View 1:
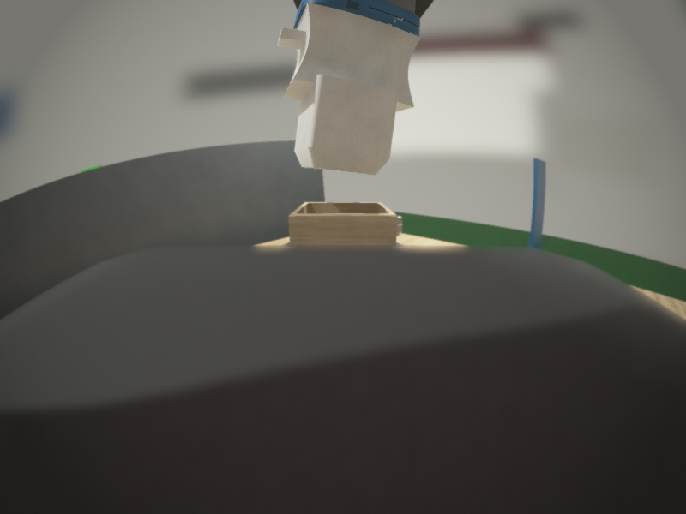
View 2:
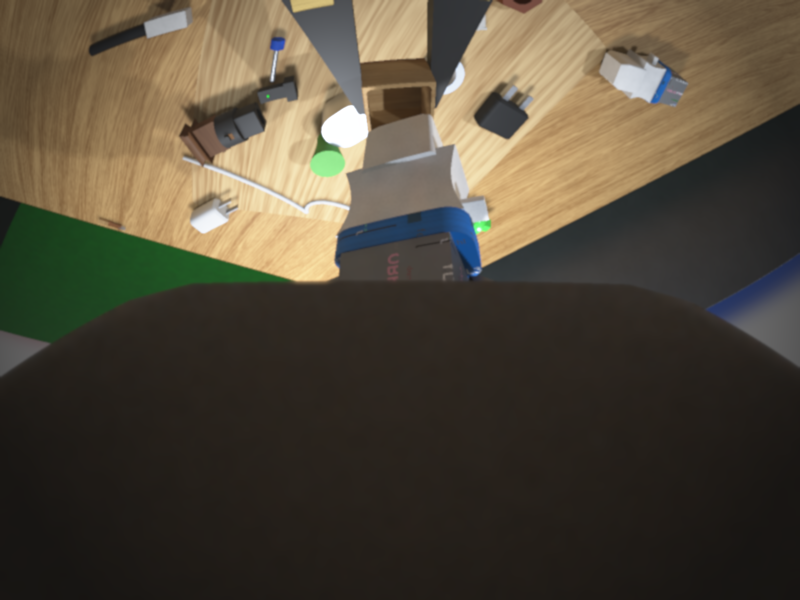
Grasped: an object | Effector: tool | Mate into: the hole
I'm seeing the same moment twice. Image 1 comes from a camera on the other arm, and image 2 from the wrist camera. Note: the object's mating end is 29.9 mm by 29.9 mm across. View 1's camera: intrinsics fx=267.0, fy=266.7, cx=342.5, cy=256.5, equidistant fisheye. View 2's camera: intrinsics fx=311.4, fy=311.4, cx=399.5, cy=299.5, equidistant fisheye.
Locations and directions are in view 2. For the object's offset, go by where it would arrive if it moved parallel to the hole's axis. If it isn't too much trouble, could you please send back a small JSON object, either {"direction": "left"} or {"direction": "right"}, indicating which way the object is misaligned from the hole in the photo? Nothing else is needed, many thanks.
{"direction": "right"}

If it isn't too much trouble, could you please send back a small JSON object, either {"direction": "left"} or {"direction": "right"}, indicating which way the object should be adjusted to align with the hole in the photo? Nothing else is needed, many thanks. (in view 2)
{"direction": "left"}

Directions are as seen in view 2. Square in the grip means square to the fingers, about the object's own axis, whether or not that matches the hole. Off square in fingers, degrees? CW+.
-19°

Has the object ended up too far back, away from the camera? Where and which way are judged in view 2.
Yes

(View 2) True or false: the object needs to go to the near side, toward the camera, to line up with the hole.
True

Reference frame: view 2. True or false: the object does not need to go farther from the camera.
True

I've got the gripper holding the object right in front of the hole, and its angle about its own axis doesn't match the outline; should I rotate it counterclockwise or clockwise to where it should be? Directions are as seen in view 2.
Rotate it 19° clockwise.

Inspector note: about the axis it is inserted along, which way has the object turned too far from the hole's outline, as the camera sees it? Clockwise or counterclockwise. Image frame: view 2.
counterclockwise

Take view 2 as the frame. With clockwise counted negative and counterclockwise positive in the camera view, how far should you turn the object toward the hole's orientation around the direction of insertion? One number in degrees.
-19°

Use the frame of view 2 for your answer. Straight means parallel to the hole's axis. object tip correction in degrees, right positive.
-7
